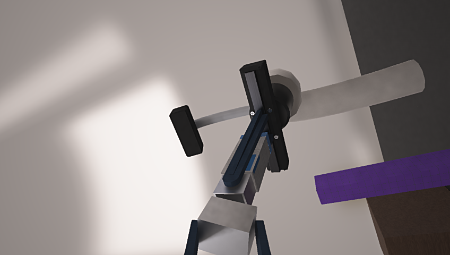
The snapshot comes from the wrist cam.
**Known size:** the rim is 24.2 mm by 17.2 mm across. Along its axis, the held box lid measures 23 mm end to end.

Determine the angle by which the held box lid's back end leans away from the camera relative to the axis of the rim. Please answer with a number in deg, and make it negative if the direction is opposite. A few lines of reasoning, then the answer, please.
Leading end at (233, 215)
20 mm back along its center line: (223, 237)
If it were straight, that would be at (223, 241)
The difference has a component of 2.9 px toward the camera
At about 0.97 px/mm, that's 2.9 / 0.97 = 3.0 mm
Its back end leans asin(3.0 / 20) = 9° that way, so its leading end points away from the camera
=> -9

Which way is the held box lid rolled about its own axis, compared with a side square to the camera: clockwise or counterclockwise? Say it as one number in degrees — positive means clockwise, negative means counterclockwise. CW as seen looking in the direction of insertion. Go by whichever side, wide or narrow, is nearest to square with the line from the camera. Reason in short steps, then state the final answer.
Across its leading end, its midline runs from (212, 209) to (256, 221)
Square to the camera, that would run from (212, 205) to (254, 226)
So it's rolled about 16° counterclockwise
=> -16

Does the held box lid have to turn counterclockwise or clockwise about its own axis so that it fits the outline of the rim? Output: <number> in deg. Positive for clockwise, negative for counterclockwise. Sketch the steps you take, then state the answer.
Across its leading end, its midline runs from (212, 209) to (256, 221)
Matched to the rim, that would run from (212, 215) to (255, 215)
So it's rolled about 16° clockwise
=> -16

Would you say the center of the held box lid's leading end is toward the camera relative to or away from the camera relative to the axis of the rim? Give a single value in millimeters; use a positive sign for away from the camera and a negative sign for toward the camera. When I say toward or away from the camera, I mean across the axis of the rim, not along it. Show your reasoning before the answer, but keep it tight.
Leading end at (233, 215), rim at (231, 202)
Gap along the axis ≈ 13.3 mm
Pushed straight on, it lands at (239, 201)
Its miss has a component of 4.2 px toward the camera
Scale that way ≈ 0.93 px/mm
Offset = 4.2 / 0.93 = 4.5 mm
=> -4.5

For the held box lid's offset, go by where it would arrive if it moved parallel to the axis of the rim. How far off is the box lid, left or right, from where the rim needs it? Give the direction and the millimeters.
5.0 mm right

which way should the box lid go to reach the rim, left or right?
left

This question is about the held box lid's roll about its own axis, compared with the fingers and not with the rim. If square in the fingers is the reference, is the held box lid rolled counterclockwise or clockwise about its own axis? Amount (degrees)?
Clockwise, 1°

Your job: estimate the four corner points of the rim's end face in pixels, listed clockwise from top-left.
(212, 192), (243, 193), (249, 211), (220, 210)

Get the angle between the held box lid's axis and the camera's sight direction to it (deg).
44°

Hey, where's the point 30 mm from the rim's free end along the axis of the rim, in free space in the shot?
(216, 236)

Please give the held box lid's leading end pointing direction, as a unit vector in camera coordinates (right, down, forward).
[0.33, -0.34, 0.88]
